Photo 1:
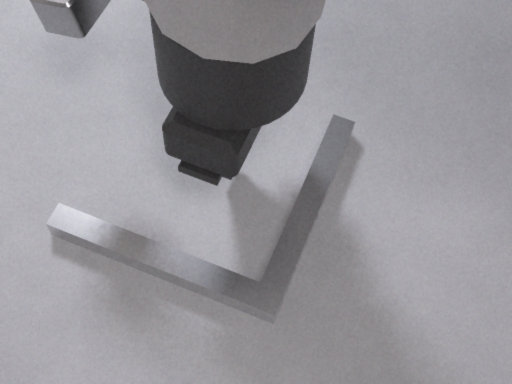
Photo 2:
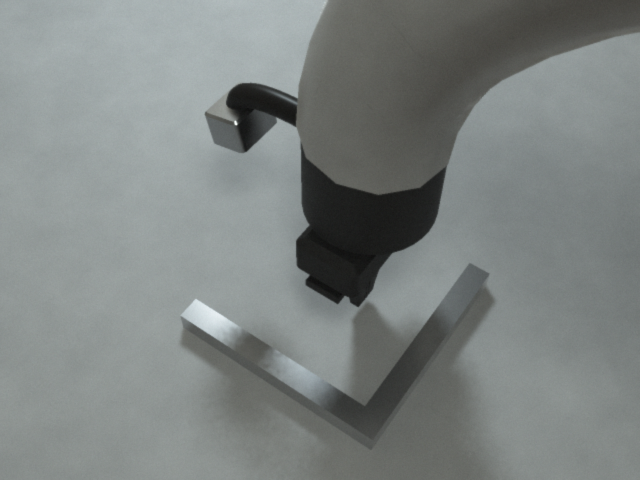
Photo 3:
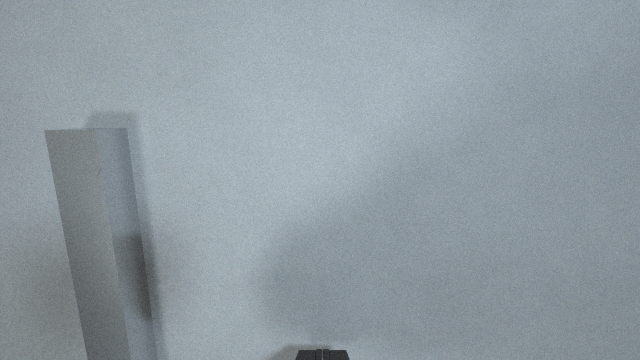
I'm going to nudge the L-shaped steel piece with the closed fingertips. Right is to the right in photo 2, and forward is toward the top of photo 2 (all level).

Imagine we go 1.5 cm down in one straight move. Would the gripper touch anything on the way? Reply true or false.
true
